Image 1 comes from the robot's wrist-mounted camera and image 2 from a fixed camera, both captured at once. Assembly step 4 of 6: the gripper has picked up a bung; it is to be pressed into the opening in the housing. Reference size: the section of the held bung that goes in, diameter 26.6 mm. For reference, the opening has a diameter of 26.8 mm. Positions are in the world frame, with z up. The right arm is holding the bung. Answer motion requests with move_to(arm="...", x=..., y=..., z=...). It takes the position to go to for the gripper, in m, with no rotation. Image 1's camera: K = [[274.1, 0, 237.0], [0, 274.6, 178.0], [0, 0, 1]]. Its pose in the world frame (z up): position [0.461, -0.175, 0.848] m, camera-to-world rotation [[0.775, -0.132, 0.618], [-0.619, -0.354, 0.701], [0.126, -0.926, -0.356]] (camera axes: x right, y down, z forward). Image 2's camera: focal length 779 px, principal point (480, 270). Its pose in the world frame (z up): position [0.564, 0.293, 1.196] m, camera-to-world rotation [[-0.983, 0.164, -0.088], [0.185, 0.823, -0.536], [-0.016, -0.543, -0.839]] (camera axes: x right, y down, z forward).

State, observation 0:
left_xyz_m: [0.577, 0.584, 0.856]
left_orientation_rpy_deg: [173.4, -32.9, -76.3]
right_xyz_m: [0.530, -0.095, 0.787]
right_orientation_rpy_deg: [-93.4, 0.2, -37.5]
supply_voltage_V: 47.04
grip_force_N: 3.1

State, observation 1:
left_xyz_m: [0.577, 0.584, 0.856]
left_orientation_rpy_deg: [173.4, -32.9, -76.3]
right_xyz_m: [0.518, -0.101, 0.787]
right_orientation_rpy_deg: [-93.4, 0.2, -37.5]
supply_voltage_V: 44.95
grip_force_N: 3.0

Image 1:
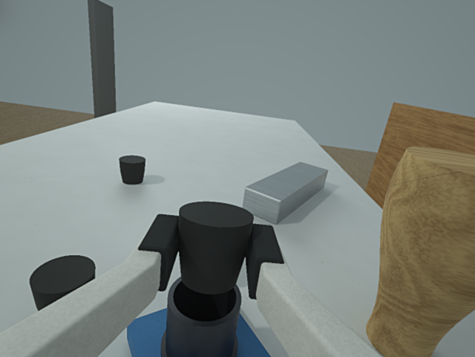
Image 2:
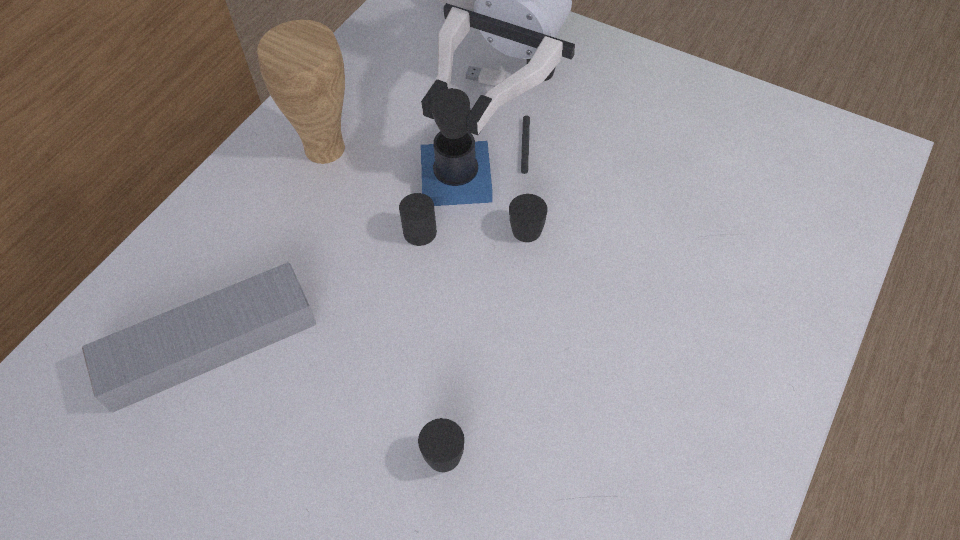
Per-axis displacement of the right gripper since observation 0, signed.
[-0.012, -0.006, 0.000]
